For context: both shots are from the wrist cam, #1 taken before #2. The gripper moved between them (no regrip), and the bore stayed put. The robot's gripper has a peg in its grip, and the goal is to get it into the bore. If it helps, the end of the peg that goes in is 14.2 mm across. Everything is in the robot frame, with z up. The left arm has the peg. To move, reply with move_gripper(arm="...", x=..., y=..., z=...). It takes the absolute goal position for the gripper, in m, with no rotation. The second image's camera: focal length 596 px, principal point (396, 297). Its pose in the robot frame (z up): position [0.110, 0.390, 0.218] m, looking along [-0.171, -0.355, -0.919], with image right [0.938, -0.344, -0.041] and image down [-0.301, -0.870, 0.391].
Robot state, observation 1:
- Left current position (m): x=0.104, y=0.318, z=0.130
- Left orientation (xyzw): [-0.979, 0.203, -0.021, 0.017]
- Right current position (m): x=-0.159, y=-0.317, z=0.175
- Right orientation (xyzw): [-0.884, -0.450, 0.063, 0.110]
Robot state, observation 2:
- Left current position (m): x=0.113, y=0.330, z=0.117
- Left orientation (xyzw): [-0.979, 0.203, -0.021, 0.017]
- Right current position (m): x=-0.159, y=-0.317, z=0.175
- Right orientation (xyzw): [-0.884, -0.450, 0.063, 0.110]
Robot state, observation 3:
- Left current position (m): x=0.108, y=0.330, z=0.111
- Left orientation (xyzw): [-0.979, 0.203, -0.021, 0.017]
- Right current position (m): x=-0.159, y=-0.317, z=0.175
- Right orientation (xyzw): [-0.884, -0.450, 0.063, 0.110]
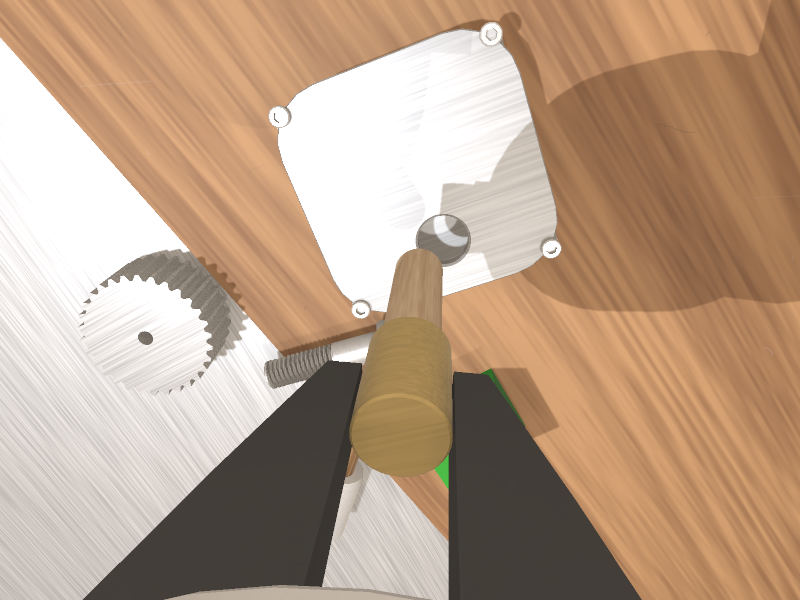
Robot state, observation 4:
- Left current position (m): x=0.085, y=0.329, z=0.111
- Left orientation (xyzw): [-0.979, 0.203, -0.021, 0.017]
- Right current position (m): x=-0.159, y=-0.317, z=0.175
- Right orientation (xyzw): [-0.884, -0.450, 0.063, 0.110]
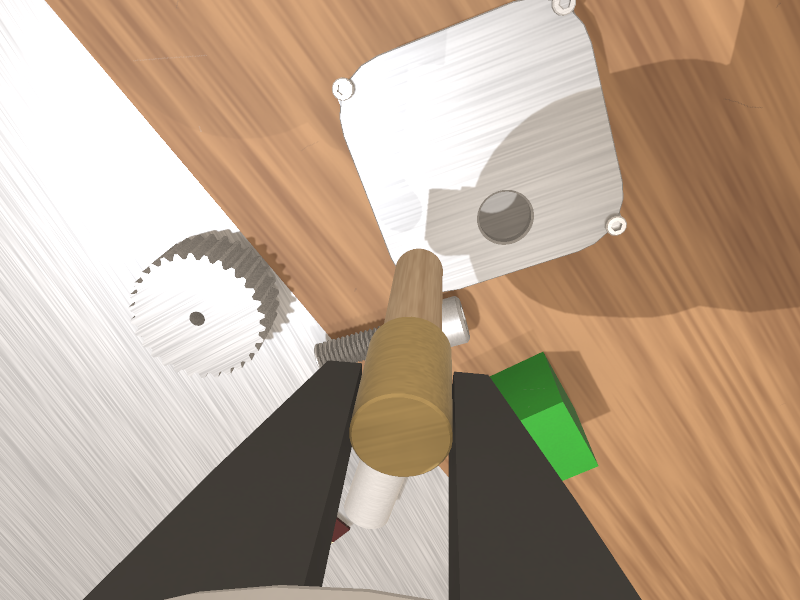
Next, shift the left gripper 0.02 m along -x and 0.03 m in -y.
move_gripper(arm="left", x=0.065, y=0.299, z=0.111)
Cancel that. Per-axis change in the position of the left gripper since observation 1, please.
x=-0.019, y=0.011, z=-0.019
